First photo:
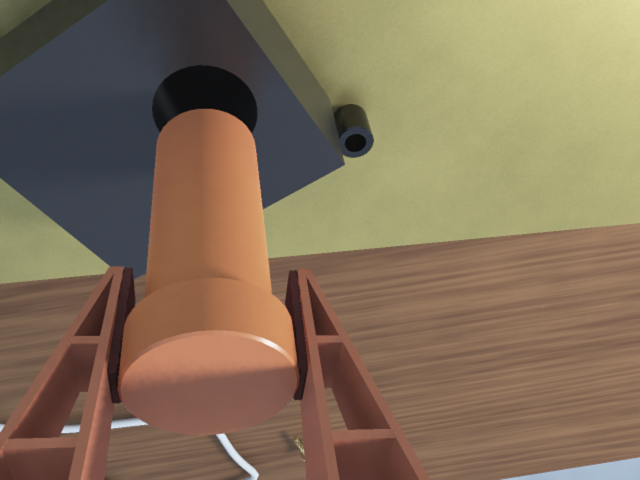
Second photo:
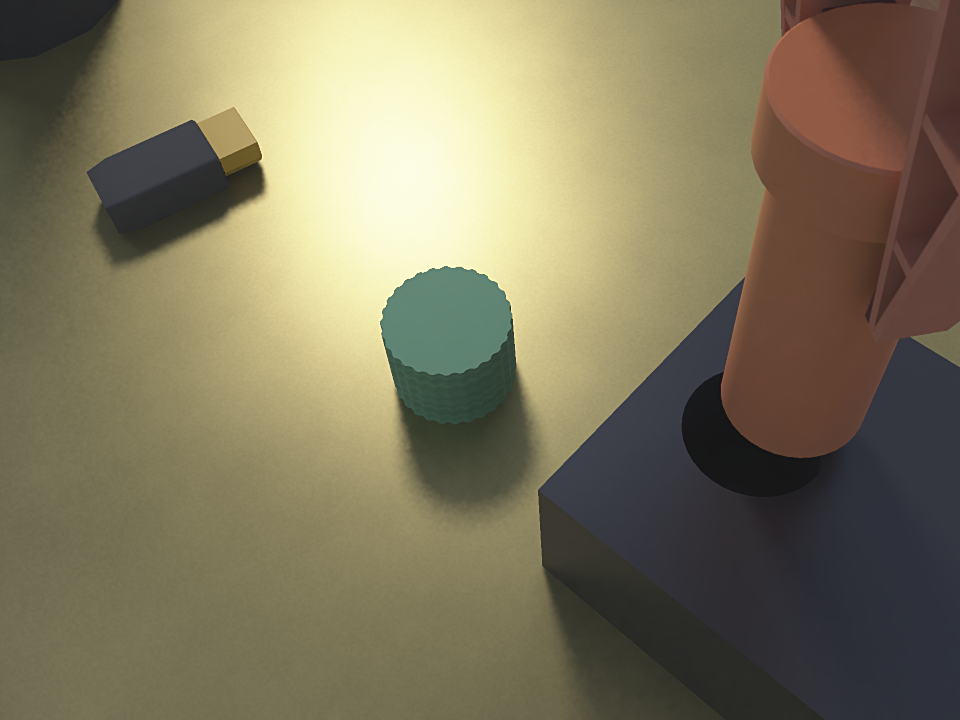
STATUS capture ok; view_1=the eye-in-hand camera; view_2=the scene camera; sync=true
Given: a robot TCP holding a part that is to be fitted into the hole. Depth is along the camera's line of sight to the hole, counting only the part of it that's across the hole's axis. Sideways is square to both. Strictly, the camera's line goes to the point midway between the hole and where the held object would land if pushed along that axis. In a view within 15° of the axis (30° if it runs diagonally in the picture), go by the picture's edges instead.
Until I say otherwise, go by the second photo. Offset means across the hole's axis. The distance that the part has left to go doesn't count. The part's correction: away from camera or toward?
Toward the camera.
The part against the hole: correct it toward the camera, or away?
toward the camera
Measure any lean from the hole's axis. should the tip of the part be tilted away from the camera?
yes
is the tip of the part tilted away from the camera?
no
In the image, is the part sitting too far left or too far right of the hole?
Right
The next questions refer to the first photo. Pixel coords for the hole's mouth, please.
(205, 113)
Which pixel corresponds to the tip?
(206, 146)
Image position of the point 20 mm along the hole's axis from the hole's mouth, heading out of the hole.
(203, 156)
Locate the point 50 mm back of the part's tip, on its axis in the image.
(209, 286)
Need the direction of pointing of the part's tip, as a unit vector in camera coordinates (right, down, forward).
[-0.14, -0.68, 0.72]
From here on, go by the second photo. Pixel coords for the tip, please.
(790, 402)
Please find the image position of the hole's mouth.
(756, 429)
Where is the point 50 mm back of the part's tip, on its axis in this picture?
(851, 216)
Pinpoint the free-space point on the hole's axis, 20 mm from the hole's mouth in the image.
(772, 373)
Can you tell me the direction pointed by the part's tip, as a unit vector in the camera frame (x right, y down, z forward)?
[0.06, 0.57, 0.82]
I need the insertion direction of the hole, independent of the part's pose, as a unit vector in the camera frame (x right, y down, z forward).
[0.07, 0.54, 0.84]
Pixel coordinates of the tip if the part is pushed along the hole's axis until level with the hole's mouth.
(783, 422)
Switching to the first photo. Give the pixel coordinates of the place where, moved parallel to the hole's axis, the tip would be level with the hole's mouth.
(207, 130)
